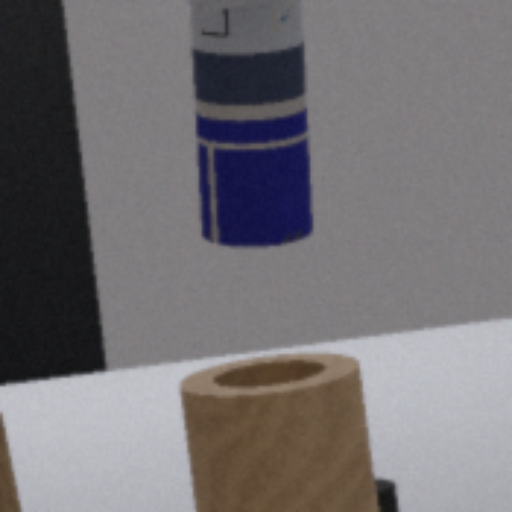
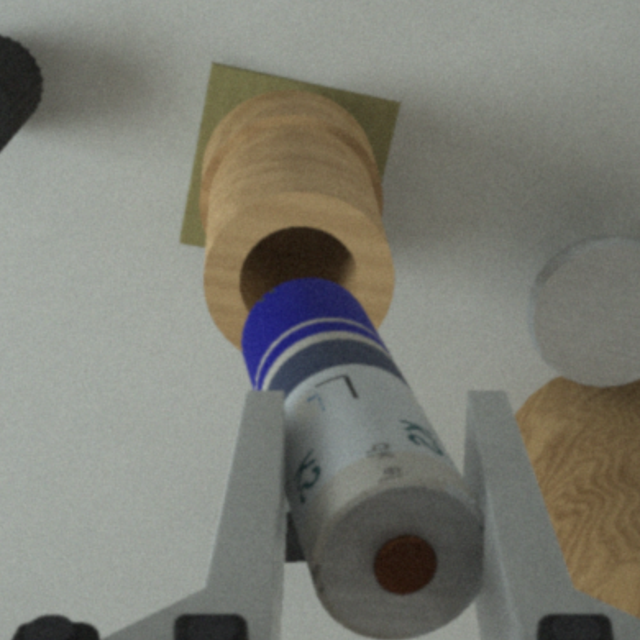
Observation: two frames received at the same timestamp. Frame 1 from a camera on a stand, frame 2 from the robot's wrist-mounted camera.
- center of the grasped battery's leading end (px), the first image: (257, 233)
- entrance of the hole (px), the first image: (269, 373)
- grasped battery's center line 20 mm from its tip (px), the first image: (252, 130)
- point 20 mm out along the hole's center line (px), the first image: (255, 268)
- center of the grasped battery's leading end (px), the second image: (305, 339)
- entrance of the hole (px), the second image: (299, 282)
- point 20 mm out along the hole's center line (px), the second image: (303, 328)
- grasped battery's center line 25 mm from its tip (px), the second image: (333, 401)
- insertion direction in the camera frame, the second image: [-0.06, -0.38, 0.92]
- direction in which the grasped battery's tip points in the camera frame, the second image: [-0.17, -0.32, 0.93]
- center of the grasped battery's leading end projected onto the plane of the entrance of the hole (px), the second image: (299, 276)
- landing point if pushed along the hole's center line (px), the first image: (275, 372)

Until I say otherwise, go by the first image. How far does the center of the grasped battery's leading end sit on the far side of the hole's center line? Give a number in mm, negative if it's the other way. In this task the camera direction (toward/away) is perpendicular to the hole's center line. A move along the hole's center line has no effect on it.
0

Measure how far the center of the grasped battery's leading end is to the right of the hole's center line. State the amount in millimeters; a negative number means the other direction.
1

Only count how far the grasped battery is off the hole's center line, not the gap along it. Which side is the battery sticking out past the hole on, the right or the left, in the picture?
right

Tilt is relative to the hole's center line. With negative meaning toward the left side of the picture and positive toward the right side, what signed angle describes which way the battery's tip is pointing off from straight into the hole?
-4°

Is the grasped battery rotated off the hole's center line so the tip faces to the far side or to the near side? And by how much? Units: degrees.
far side, 6 deg

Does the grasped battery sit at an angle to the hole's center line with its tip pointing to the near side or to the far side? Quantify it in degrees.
far side, 6 deg

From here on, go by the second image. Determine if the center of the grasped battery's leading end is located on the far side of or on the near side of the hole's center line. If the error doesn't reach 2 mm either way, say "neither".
neither

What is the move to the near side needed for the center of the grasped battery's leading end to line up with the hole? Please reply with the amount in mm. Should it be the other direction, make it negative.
-1
